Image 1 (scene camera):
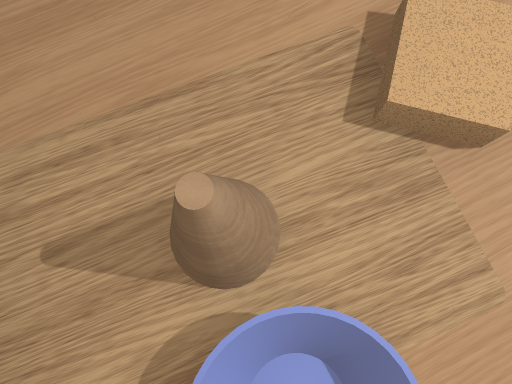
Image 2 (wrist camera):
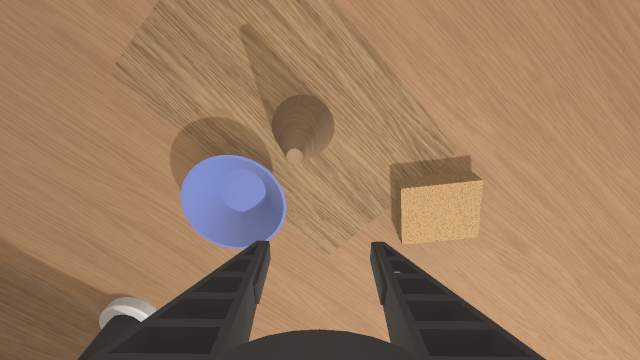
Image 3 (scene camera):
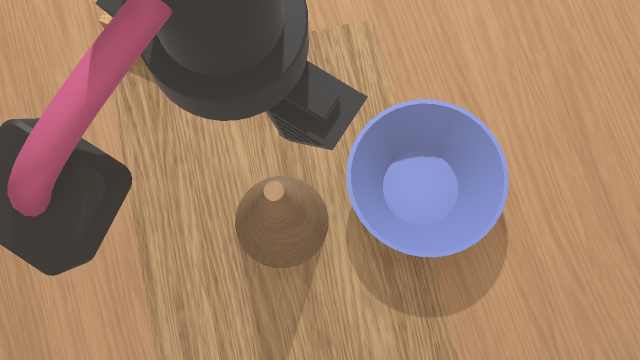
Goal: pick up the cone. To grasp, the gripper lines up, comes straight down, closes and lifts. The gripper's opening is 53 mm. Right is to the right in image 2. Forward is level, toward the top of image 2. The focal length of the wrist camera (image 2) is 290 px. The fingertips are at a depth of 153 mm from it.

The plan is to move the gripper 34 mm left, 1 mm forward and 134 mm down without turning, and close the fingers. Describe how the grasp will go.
A finger catches its edge, and pushes it aside.

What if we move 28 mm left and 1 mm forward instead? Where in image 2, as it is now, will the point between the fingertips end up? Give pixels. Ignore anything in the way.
[268, 247]

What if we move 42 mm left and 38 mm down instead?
[255, 214]
